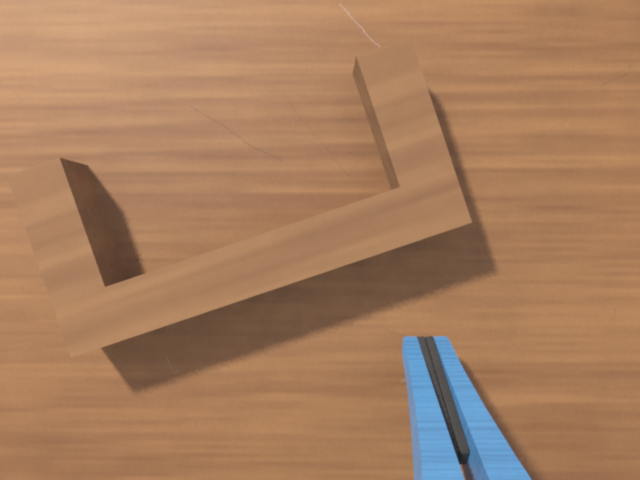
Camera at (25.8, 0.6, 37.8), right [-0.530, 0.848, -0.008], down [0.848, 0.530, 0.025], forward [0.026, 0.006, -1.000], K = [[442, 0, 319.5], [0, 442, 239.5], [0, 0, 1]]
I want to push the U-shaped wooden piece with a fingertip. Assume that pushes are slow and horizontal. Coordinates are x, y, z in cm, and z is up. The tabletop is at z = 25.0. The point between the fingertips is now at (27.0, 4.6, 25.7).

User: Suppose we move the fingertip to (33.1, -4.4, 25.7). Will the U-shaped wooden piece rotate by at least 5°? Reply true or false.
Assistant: false
